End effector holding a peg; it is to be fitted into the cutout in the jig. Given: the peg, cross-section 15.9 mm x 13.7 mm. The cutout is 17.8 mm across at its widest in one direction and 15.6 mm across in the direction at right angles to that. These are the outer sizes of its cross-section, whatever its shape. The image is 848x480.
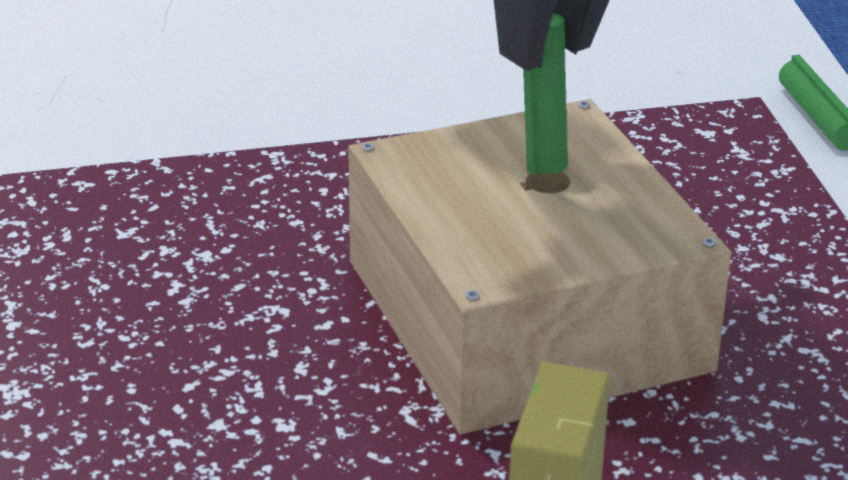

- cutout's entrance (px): [548, 181]
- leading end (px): [548, 166]
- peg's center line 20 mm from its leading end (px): [547, 114]
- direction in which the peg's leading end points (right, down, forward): [0.06, 0.89, 0.46]
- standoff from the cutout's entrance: 2.3 mm
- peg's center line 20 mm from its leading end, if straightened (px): [551, 117]
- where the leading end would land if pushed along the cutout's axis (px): [548, 171]
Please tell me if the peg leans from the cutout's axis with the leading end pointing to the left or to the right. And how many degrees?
4° right
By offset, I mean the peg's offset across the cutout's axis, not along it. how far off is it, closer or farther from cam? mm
farther, 6.2 mm
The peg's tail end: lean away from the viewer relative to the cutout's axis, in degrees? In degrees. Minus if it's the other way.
6
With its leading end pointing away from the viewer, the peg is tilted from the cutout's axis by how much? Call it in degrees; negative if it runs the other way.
-6
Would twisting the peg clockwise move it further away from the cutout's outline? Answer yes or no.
No
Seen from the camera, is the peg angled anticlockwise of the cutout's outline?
Yes
